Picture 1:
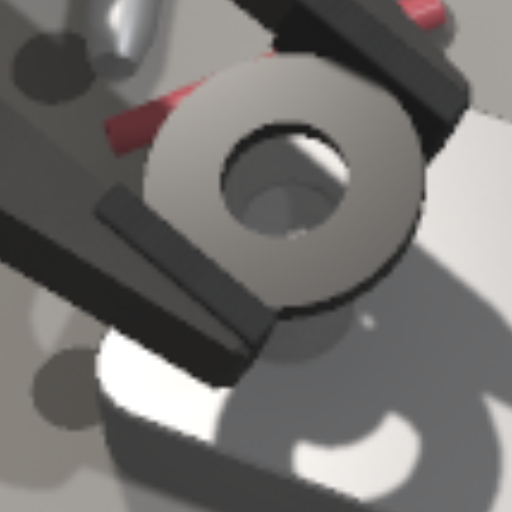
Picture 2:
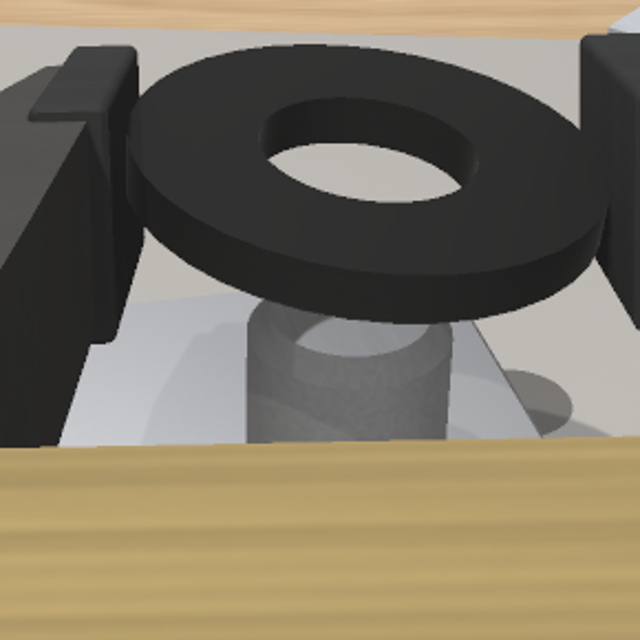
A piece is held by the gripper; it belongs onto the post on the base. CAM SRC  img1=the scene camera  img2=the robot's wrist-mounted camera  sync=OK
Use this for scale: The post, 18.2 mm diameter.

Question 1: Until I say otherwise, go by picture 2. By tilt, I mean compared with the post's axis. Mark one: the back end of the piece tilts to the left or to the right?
right
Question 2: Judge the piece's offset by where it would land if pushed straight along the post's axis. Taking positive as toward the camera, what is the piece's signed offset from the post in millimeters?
-1 mm
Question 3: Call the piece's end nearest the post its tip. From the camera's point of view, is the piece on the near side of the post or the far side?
The far side.
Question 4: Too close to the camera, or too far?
Too far.
